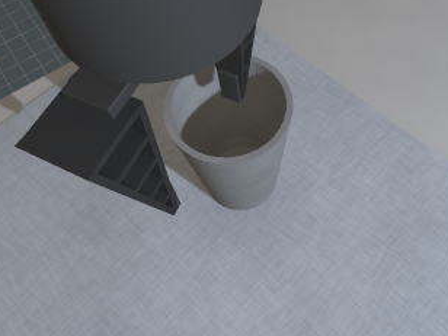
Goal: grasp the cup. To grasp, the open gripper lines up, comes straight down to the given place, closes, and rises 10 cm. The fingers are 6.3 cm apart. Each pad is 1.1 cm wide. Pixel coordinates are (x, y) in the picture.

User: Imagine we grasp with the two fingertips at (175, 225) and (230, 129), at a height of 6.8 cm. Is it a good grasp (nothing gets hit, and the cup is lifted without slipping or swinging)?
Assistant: Yes
